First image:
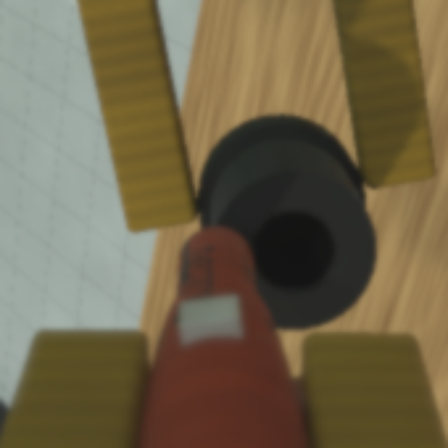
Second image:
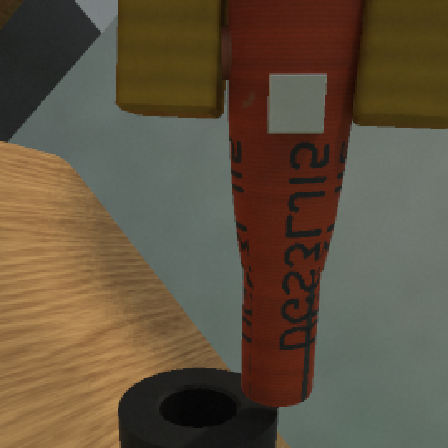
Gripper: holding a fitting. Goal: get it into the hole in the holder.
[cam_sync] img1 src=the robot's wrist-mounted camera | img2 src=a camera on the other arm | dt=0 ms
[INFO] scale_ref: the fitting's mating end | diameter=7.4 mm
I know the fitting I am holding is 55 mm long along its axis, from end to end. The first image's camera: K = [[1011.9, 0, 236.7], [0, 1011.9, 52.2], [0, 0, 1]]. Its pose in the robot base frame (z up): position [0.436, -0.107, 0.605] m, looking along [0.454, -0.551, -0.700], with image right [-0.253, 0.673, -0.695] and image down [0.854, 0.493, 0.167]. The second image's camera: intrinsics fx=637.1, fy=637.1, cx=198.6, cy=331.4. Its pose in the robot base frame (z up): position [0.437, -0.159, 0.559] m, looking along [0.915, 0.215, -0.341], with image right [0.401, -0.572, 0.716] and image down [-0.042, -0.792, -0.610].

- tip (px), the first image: (215, 260)
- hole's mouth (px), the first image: (294, 251)
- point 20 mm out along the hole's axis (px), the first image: (316, 330)
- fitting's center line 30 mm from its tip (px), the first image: (221, 402)
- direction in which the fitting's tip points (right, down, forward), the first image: [-0.04, -0.14, 0.99]
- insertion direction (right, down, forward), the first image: [-0.04, -0.14, 0.99]
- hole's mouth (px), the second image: (198, 404)
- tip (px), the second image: (276, 389)
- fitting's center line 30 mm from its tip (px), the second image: (291, 81)
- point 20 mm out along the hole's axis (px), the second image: (196, 224)
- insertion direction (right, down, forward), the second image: [0.01, 0.91, 0.41]
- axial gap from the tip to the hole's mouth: 0.0028 m
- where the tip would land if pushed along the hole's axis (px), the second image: (275, 412)
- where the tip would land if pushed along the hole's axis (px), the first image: (214, 251)
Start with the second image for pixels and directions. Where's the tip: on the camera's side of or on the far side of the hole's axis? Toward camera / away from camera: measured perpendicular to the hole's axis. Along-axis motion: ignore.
camera's side
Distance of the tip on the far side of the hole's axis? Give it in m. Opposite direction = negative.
-0.0011
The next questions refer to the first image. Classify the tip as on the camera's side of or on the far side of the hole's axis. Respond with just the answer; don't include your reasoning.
camera's side
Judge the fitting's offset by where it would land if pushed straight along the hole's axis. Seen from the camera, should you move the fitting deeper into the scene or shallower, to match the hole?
Deeper
